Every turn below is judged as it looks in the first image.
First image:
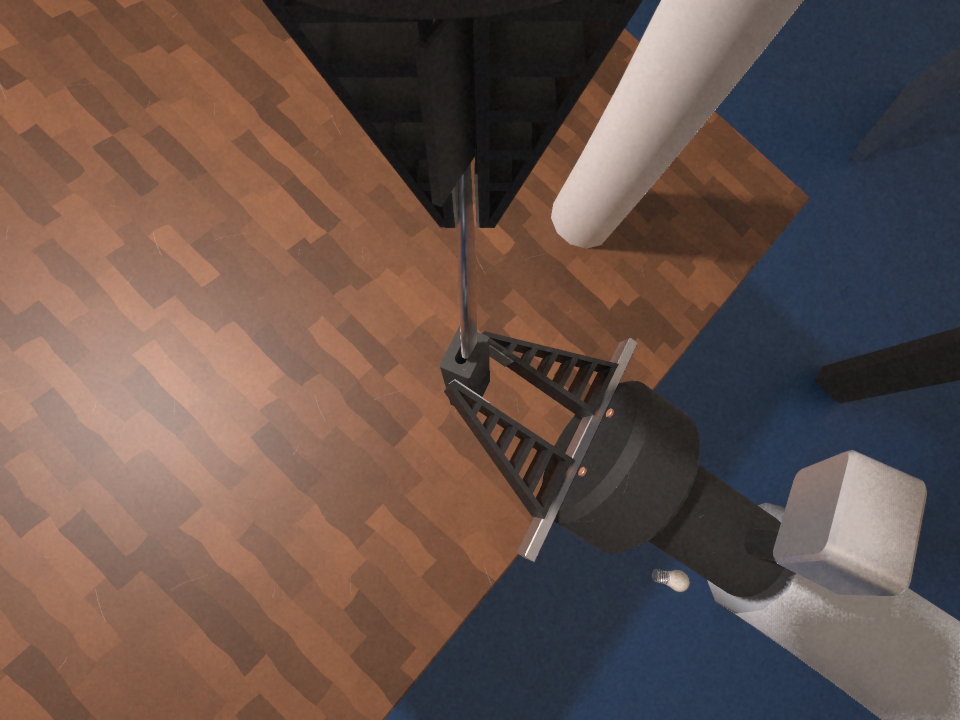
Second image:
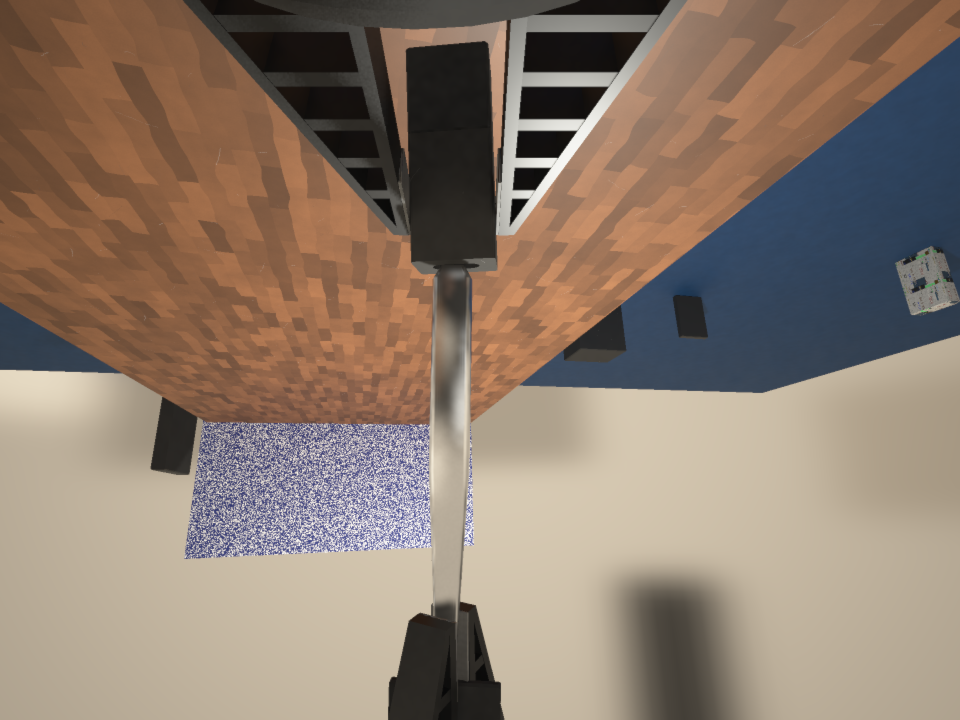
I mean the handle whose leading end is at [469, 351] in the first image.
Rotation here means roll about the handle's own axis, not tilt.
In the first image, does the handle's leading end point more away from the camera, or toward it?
Away
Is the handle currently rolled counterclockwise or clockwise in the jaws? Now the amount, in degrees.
25 deg clockwise
